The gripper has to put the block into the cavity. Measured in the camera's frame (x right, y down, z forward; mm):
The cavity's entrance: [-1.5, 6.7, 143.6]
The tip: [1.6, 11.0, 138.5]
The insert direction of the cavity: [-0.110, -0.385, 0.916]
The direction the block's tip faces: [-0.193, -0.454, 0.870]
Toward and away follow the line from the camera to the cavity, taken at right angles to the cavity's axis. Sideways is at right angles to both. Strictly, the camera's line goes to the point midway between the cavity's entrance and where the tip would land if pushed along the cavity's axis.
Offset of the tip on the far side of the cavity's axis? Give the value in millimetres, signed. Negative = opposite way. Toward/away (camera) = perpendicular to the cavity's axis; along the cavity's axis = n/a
2.5

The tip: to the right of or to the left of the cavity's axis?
right

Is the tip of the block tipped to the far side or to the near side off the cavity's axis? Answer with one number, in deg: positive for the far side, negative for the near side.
-6

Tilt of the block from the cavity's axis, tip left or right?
left
